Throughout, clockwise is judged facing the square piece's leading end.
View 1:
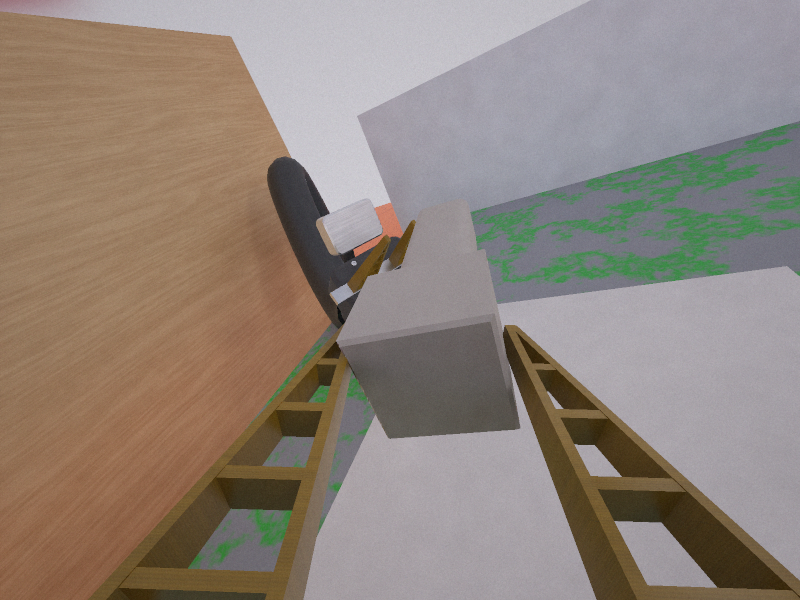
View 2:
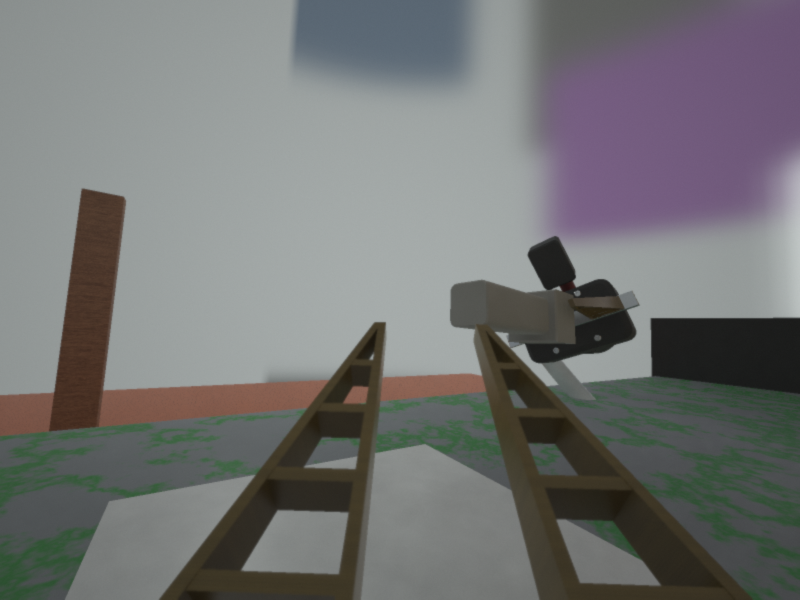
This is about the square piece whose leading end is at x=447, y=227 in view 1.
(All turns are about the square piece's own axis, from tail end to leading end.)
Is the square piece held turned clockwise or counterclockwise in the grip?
clockwise
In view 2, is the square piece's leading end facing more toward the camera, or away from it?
toward
